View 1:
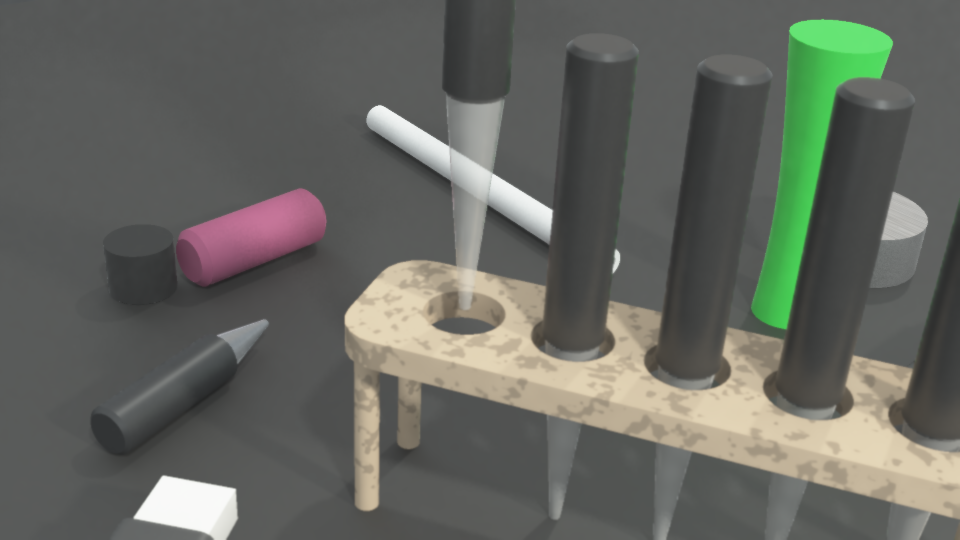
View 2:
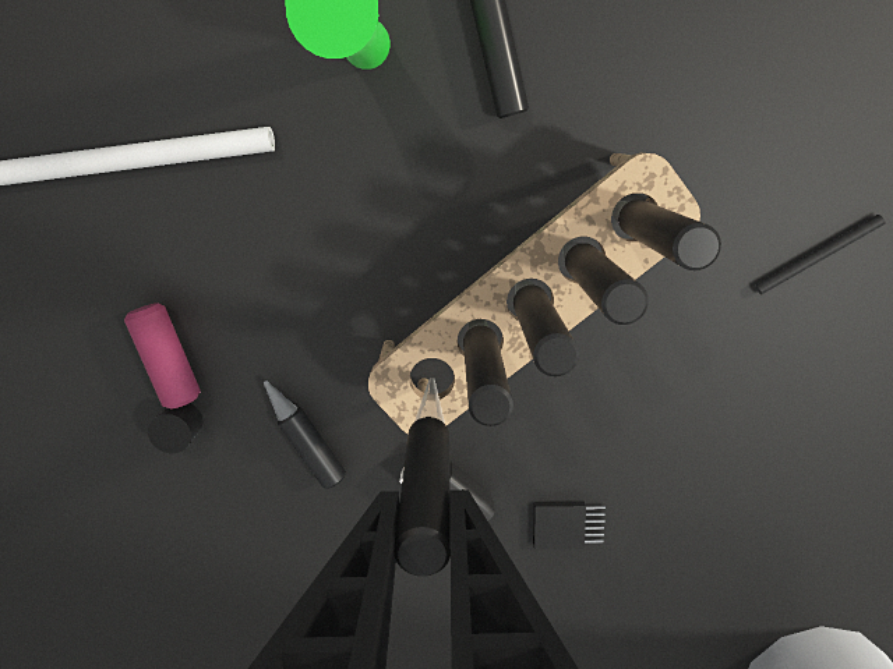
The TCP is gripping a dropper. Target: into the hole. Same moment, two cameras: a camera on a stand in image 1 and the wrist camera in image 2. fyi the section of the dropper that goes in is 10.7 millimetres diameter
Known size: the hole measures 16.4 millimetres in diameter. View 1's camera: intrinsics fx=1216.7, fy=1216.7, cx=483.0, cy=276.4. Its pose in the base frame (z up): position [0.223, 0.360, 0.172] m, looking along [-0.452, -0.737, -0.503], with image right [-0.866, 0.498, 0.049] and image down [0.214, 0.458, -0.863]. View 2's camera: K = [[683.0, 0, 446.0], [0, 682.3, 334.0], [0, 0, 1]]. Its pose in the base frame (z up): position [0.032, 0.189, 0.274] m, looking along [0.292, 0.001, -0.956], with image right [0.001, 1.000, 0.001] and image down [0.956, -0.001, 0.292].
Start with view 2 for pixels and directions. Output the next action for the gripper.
It's lined up and straight, so slide it straight in.
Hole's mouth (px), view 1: (464, 312)
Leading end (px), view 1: (464, 307)
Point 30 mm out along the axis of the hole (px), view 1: (471, 174)
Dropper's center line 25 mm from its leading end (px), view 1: (470, 192)
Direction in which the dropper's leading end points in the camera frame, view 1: [-0.05, 0.86, 0.50]
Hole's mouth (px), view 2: (432, 379)
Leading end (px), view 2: (431, 380)
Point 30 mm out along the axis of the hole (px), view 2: (430, 413)
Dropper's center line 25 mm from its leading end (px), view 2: (430, 407)
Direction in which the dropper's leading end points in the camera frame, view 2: [0.00, -0.29, 0.96]
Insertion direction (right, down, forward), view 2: [0.00, -0.29, 0.96]
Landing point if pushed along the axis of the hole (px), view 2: (431, 379)
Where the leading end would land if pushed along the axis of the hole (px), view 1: (464, 312)
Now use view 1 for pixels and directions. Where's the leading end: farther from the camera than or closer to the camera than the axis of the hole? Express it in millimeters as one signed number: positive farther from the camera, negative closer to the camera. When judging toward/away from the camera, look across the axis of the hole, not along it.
0.1
